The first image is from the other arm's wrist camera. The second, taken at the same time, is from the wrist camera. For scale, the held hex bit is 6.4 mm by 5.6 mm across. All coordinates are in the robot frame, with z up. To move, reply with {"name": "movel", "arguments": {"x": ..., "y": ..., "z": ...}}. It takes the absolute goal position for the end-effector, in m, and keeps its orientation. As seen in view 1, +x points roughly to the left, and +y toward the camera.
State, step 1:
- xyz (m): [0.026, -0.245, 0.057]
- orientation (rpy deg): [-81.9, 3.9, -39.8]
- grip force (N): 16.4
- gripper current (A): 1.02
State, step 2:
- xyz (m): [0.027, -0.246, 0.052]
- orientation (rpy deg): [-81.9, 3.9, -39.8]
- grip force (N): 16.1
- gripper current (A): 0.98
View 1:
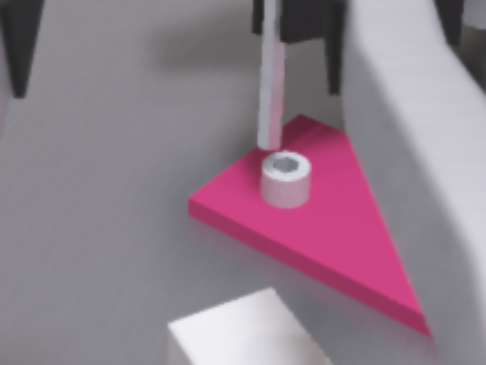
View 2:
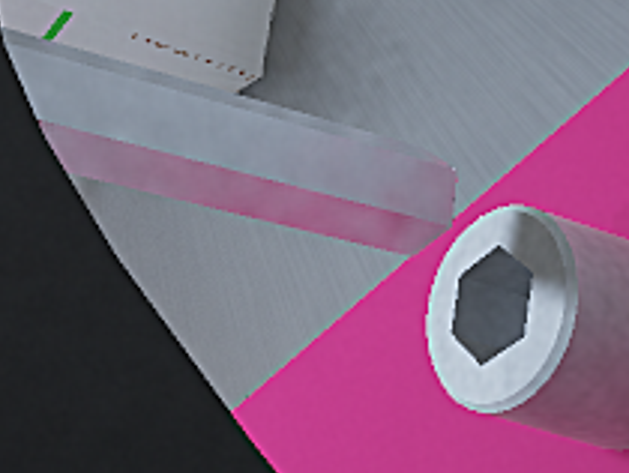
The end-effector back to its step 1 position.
{"name": "movel", "arguments": {"x": 0.026, "y": -0.245, "z": 0.057}}
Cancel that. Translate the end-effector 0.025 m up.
{"name": "movel", "arguments": {"x": 0.027, "y": -0.246, "z": 0.077}}
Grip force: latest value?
16.1 N
